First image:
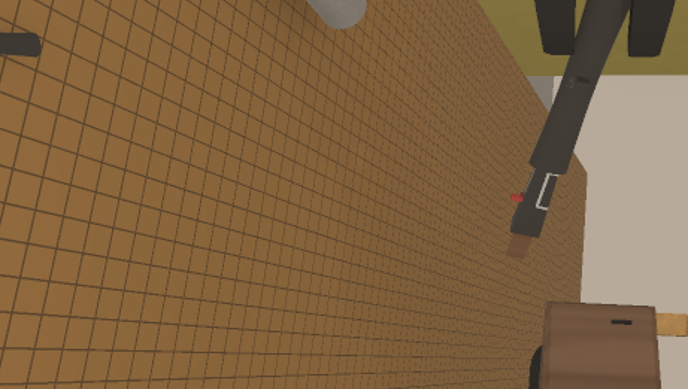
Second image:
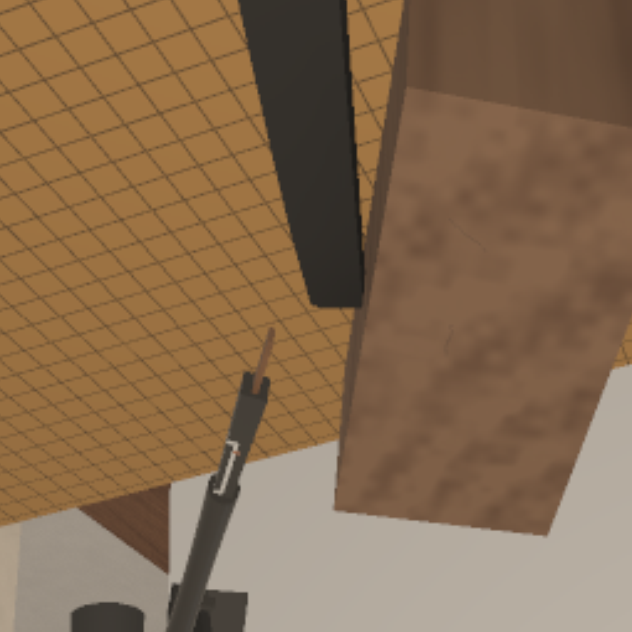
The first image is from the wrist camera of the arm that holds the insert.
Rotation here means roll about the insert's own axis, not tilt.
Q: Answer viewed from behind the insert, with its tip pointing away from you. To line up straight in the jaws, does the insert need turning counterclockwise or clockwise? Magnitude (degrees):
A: 3° clockwise
